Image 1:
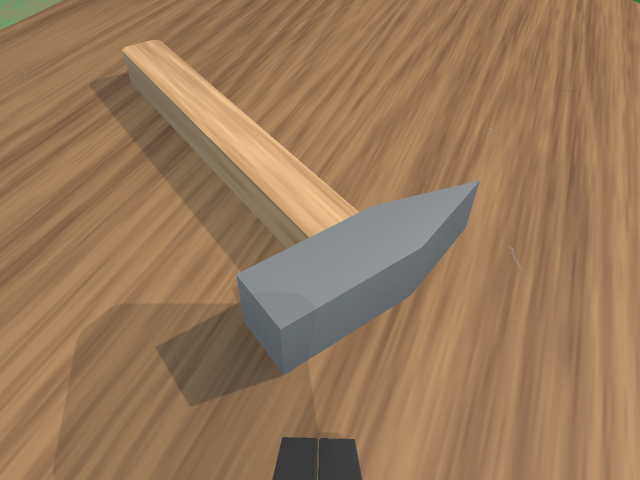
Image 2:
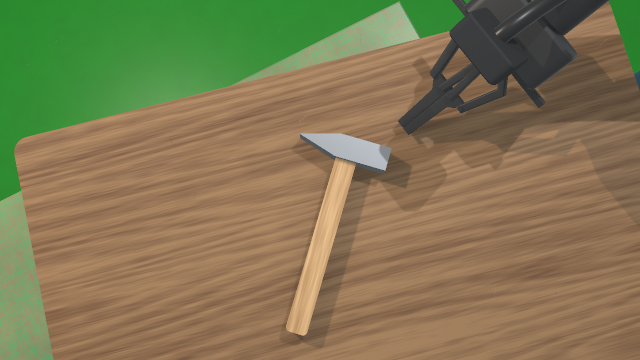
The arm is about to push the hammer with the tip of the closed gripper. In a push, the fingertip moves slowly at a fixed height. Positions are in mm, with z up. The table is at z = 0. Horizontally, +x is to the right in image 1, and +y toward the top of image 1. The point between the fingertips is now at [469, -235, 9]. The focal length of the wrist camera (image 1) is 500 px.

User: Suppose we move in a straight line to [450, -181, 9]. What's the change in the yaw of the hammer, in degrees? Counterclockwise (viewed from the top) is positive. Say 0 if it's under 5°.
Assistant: -30
